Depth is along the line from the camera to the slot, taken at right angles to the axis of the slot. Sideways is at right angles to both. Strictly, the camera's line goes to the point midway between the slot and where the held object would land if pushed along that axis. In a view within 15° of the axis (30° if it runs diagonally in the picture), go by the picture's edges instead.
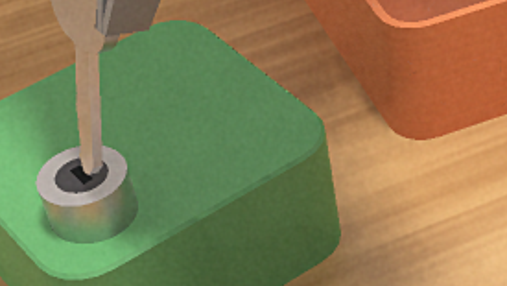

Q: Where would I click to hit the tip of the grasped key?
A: [91, 171]
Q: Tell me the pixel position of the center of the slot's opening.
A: [81, 174]
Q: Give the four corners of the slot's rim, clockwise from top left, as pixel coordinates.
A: [69, 170], [79, 165], [93, 179], [83, 184]
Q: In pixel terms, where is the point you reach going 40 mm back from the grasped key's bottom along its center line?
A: [83, 2]
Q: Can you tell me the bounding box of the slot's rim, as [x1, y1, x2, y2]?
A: [69, 165, 93, 184]
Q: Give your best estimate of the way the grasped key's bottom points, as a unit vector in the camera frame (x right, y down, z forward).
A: [-0.10, 0.77, 0.63]
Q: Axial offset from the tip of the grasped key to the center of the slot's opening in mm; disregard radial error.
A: 6.7 mm
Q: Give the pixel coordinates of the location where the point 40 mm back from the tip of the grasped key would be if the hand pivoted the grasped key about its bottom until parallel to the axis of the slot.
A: [41, 18]
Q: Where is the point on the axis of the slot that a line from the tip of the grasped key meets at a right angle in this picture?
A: [74, 152]
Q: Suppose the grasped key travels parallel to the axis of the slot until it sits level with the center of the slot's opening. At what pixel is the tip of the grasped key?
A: [98, 194]
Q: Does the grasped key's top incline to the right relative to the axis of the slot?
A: yes
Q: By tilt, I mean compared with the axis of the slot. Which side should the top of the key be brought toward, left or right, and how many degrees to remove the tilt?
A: Left, 13°
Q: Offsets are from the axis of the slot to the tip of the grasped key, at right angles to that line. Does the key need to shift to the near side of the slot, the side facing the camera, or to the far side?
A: far
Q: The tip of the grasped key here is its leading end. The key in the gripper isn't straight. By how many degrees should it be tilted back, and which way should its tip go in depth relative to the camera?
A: 5°, tip away from the camera
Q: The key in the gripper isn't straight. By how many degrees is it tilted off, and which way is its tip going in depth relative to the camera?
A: 5°, tip toward the camera
